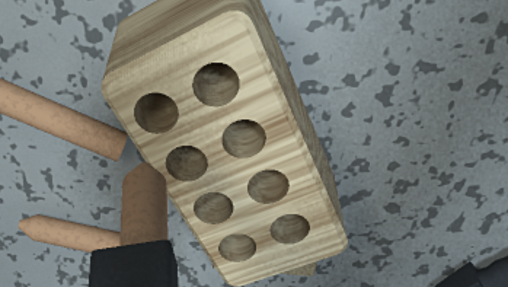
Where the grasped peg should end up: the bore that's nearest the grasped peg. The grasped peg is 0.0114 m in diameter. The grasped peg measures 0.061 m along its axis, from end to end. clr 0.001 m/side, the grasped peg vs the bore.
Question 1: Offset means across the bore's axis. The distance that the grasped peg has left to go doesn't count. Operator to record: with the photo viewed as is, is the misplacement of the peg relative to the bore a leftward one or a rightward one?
Leftward
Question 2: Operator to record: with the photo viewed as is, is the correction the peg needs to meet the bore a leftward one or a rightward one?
Rightward
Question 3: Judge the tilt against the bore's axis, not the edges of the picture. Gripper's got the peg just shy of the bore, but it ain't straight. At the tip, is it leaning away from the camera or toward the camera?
Toward
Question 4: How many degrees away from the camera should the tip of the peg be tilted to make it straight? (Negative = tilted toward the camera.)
5°
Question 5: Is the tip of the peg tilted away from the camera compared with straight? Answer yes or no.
no
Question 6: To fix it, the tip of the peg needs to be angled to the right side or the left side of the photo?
It needs to be angled to the right side.
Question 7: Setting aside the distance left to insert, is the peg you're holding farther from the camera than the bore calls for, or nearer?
Nearer
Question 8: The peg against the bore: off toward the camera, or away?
toward the camera
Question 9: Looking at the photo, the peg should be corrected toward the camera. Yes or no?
No
